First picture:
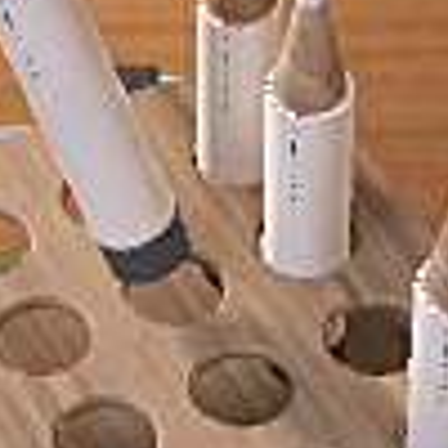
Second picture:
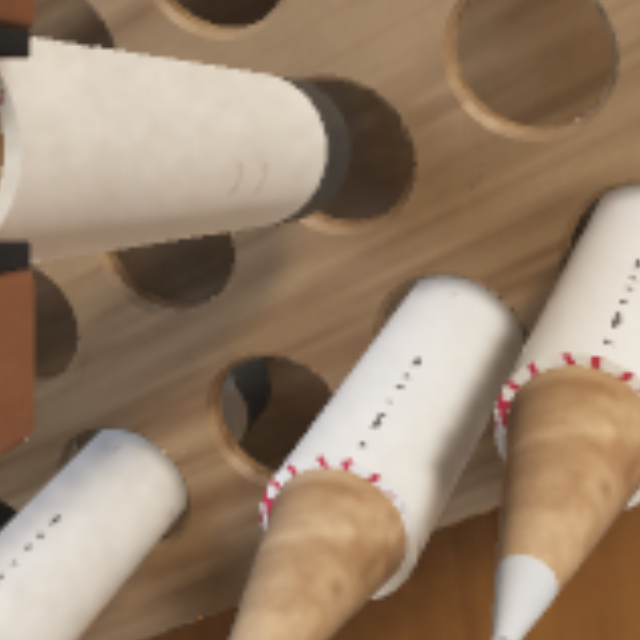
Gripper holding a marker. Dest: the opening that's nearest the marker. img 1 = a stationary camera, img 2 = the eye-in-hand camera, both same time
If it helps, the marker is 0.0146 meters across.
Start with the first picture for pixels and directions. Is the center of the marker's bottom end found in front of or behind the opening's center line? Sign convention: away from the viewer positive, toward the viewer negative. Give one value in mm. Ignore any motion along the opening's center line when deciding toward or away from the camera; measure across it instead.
-1.7

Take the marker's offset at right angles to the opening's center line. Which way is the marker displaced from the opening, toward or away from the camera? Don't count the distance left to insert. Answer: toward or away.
toward

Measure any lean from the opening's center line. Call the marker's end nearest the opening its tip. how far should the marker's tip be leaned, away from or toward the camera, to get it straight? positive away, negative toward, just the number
+6°

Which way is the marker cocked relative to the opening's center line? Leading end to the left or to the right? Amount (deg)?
right, 19°

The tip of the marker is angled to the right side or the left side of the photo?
It is angled to the right side.

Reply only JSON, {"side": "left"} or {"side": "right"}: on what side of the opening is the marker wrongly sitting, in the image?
{"side": "left"}
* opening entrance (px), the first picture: (175,286)
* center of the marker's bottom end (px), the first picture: (152,257)
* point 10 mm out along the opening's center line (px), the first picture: (175,245)
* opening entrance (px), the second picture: (335,157)
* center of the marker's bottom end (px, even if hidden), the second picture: (283,149)
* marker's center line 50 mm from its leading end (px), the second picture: (39,149)
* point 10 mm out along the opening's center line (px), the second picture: (300,189)
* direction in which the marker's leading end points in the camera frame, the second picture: [0.19, 0.00, 0.98]
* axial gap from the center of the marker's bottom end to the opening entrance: 9.0 mm
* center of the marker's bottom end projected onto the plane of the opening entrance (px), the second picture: (315,123)
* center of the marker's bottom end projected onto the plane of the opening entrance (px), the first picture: (153,294)
